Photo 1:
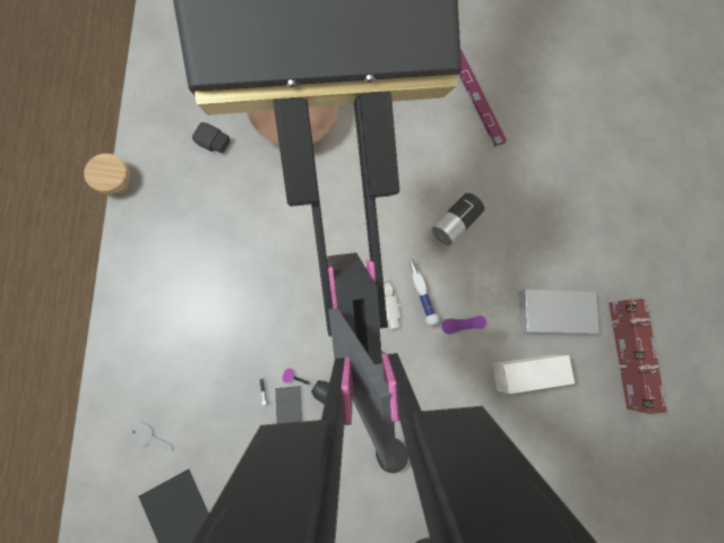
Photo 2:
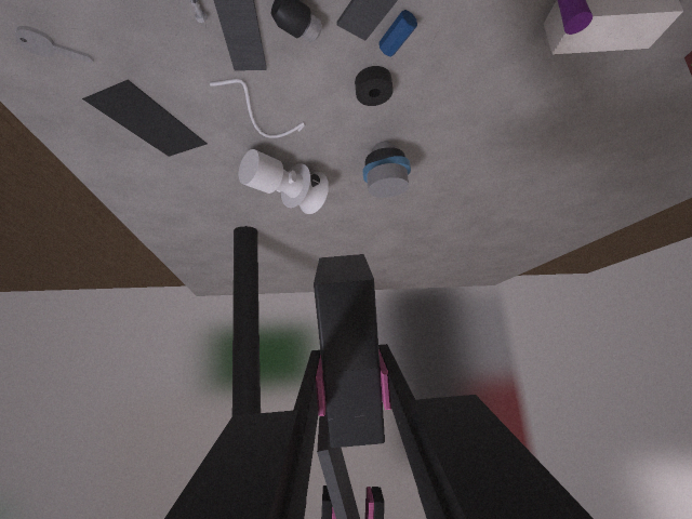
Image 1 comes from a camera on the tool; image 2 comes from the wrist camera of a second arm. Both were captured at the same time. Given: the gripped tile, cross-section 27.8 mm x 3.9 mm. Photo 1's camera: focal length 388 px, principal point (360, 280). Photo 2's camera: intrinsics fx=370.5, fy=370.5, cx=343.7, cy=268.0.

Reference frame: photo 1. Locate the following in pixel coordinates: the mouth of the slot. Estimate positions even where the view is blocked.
(360, 328)
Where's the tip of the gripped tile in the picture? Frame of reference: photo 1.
(335, 336)
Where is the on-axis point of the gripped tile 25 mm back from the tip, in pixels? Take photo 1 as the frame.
(351, 364)
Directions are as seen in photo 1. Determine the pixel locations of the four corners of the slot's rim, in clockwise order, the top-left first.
(352, 300), (364, 298), (368, 354), (357, 356)
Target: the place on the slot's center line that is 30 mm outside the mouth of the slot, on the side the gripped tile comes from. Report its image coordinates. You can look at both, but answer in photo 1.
(373, 361)
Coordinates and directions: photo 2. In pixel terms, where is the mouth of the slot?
(354, 408)
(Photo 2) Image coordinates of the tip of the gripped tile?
(323, 424)
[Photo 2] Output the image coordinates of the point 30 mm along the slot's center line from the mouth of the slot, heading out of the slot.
(360, 475)
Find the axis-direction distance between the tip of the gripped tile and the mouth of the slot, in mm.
5.4
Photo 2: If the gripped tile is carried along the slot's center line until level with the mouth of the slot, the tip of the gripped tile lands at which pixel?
(322, 412)
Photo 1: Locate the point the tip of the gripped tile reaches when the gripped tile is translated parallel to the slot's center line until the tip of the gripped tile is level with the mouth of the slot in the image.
(334, 330)
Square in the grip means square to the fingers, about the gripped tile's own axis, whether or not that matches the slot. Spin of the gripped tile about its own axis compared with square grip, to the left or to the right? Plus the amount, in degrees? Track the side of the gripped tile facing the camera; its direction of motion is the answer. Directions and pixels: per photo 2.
0°
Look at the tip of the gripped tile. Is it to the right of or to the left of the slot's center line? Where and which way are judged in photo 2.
Left
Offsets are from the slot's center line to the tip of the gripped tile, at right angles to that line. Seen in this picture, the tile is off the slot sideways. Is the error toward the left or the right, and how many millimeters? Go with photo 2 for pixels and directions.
Toward the left, 12.4 mm
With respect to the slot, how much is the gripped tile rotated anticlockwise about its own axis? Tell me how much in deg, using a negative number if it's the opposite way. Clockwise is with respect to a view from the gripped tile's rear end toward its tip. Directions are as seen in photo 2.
0
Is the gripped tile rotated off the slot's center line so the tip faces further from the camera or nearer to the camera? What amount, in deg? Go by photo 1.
2° nearer
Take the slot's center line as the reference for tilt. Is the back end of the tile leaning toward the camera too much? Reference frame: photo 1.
No
